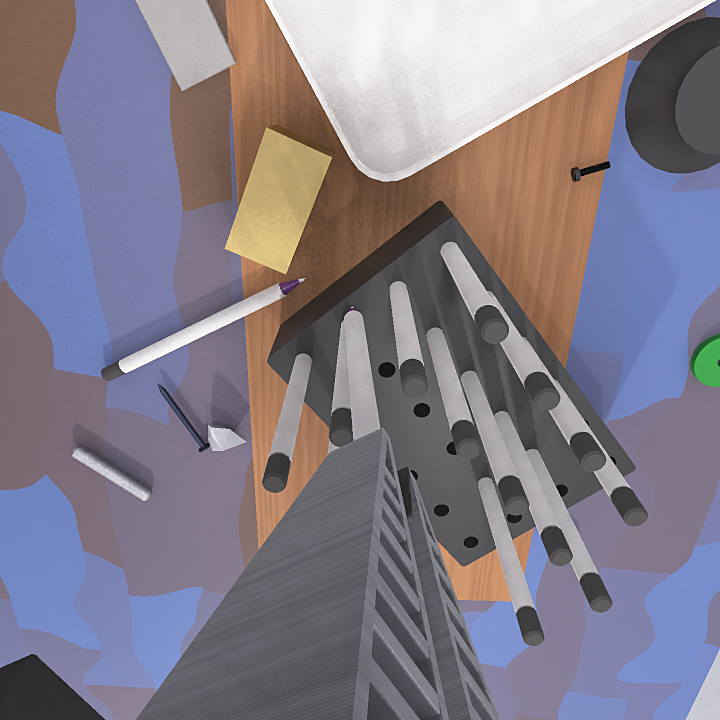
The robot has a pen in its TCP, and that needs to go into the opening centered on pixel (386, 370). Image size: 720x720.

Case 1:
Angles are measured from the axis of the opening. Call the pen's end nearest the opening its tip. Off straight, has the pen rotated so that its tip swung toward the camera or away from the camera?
Toward the camera
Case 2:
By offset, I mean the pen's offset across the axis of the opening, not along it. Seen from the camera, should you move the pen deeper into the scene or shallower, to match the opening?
Deeper
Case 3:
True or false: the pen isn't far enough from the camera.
True
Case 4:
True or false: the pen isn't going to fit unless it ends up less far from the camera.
False
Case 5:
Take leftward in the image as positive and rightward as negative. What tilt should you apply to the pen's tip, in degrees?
-4°
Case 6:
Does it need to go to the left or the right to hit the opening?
right
